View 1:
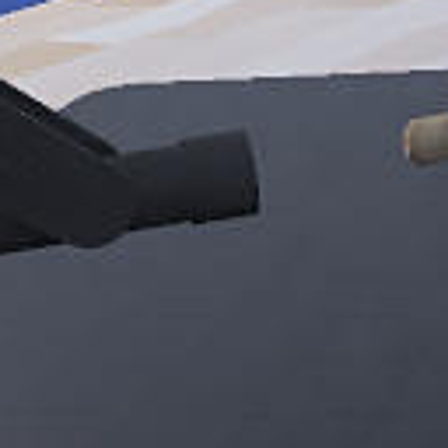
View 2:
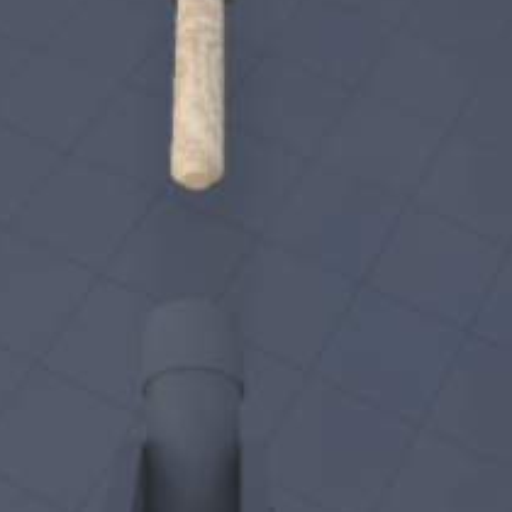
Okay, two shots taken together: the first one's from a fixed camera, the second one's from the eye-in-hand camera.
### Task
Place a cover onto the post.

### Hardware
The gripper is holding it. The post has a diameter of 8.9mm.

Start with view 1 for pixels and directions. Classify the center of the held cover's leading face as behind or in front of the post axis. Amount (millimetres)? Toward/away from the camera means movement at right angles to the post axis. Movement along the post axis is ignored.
0.0 mm
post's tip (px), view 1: (406, 144)
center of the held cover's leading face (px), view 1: (251, 171)
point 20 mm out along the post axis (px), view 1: (300, 162)
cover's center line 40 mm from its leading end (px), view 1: (30, 209)
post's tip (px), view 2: (196, 180)
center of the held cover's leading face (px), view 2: (194, 324)
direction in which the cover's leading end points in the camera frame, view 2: [-0.01, -0.87, 0.49]
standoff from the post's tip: 29.1 mm
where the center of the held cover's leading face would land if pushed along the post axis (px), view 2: (196, 180)
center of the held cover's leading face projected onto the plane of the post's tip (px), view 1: (406, 144)
